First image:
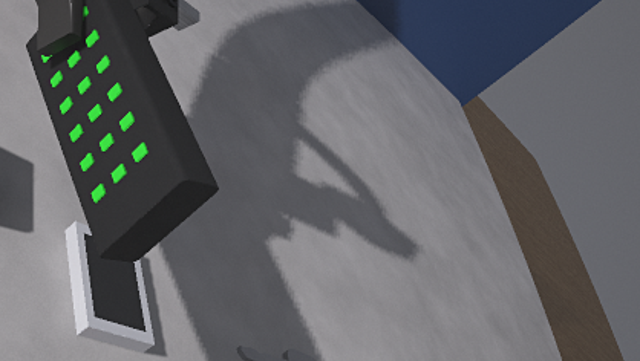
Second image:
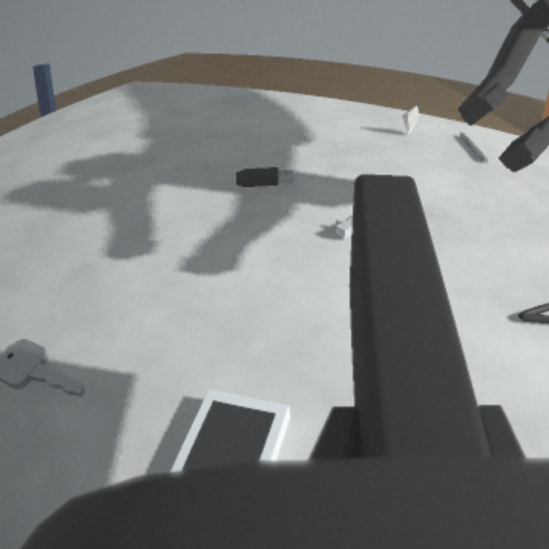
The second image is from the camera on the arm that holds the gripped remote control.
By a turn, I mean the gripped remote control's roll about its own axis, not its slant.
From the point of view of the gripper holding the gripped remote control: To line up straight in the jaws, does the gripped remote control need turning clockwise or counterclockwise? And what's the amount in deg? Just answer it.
8° counterclockwise
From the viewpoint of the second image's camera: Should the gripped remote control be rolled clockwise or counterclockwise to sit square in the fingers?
Counterclockwise
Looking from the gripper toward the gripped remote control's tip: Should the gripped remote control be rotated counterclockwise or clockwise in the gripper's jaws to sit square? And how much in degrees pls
8° counterclockwise
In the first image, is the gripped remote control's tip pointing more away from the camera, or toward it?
Toward
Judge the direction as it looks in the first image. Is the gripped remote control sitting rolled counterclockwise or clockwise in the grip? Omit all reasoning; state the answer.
Counterclockwise
